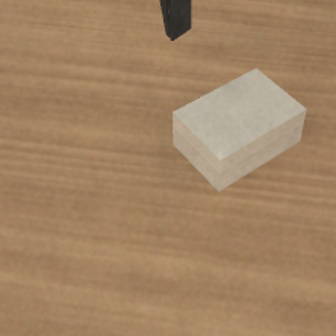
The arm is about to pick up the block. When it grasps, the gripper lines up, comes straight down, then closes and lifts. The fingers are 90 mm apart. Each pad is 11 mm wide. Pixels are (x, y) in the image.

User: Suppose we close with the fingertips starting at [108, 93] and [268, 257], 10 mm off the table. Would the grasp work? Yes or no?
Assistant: No
